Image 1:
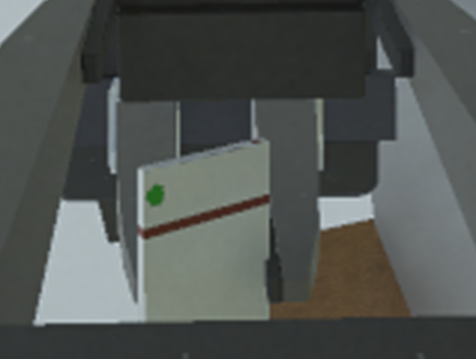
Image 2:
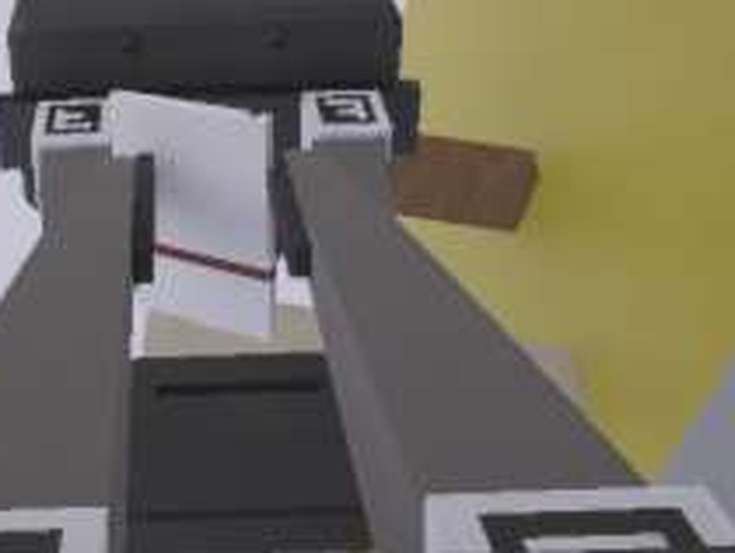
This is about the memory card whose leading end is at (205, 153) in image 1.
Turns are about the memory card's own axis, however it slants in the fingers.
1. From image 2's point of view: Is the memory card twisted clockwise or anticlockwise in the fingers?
clockwise

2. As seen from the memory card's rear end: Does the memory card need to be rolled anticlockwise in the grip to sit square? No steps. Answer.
yes

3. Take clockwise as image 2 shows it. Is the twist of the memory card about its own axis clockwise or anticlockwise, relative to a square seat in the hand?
clockwise

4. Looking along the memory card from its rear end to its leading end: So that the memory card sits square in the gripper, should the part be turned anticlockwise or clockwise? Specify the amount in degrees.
anticlockwise, 32°
